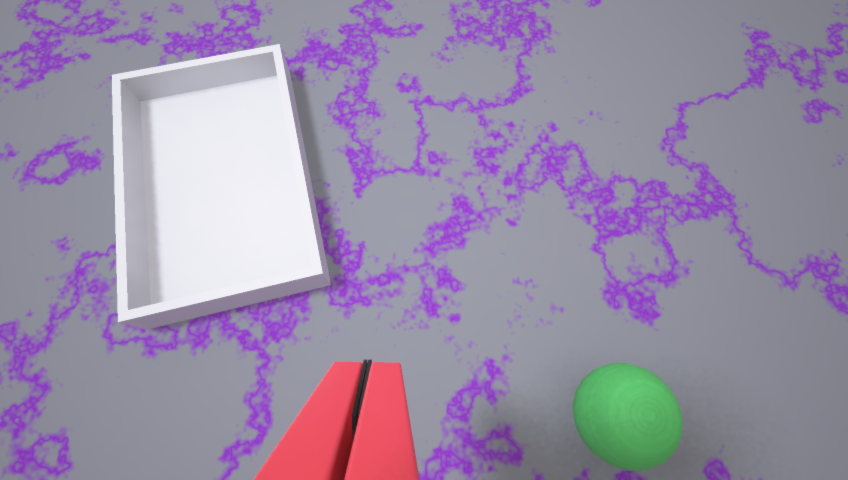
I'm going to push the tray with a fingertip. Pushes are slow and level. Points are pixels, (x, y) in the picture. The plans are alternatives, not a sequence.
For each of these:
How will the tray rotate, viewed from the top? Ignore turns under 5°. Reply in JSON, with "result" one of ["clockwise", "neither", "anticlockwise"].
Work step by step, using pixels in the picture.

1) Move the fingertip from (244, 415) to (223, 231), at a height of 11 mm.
Center of mass: (221, 180)
The line of the push goes through the center of mass.
That leaves almost no lever to turn it.
Answer: {"result": "neither"}

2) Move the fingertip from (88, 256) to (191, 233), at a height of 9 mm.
Center of mass: (221, 180)
Looking along the push, its line passes 27 mm right of the center of mass.
Pushing on the right turns it counterclockwise.
Answer: {"result": "anticlockwise"}

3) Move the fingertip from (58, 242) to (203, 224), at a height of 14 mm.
Center of mass: (221, 180)
Looking along the push, its line passes 27 mm right of the center of mass.
Pushing on the right turns it counterclockwise.
Answer: {"result": "anticlockwise"}
